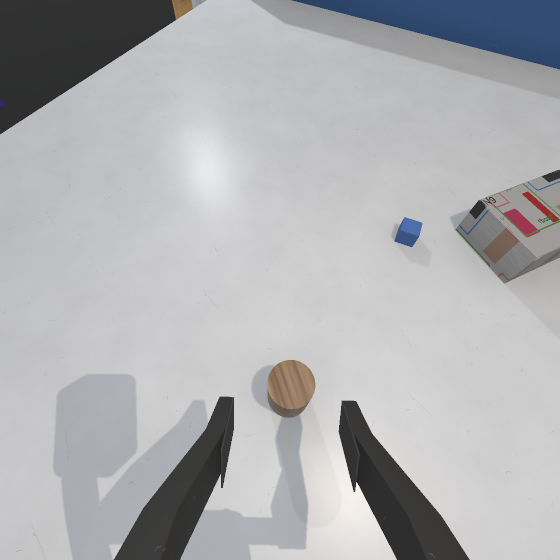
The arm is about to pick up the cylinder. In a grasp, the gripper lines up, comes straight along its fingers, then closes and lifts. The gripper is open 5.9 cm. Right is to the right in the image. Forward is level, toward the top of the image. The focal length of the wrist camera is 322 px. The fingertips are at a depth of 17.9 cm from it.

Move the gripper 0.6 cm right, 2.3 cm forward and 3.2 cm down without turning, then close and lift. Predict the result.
The fingers miss it, and close on air.
